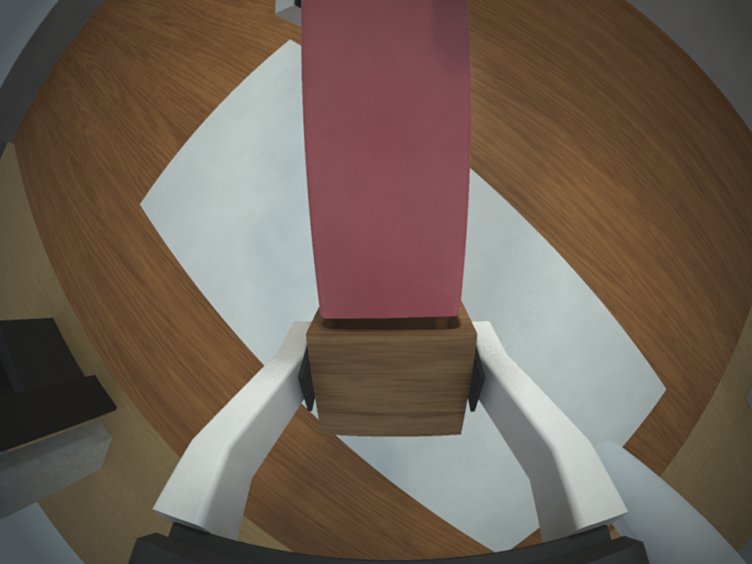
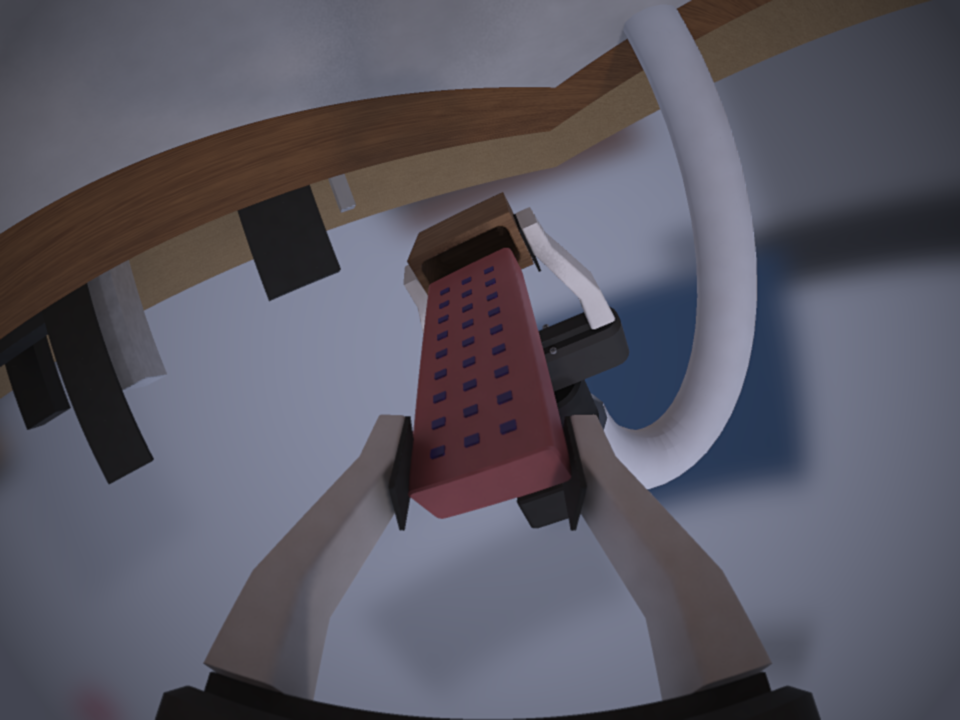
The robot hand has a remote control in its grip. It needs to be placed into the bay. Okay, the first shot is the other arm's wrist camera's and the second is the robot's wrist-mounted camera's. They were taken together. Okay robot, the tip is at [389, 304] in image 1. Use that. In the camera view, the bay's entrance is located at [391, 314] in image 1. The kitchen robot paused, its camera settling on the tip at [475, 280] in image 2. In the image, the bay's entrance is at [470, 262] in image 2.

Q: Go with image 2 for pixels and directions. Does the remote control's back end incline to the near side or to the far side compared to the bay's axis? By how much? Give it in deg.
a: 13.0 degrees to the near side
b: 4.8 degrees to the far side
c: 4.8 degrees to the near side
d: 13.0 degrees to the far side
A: b

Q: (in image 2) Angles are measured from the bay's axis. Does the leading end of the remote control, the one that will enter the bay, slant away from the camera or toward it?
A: toward

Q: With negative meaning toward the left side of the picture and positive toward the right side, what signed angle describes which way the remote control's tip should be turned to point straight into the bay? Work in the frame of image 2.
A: +2.0°

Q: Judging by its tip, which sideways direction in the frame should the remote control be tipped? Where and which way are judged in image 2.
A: Right

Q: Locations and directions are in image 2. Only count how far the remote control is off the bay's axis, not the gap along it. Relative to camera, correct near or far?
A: Near

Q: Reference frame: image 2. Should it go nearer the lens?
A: Yes

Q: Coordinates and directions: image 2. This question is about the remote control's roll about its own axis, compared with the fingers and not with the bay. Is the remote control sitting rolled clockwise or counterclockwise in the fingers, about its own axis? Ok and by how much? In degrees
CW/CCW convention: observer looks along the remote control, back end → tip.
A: counterclockwise, 27.0 degrees

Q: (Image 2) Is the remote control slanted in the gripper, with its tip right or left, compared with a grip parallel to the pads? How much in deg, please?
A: left, 3.2 degrees
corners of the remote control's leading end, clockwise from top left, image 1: [329, 293], [449, 291], [458, 316], [321, 318]
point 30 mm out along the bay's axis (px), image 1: [391, 238]
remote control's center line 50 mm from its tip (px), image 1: [387, 160]
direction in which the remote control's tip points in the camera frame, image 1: [0.02, 0.91, 0.41]
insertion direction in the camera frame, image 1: [0.01, 0.95, 0.32]
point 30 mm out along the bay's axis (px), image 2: [469, 285]
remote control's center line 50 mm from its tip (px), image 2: [479, 336]
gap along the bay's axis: 7.7 mm
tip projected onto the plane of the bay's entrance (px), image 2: [475, 274]
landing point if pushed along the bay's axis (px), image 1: [389, 323]
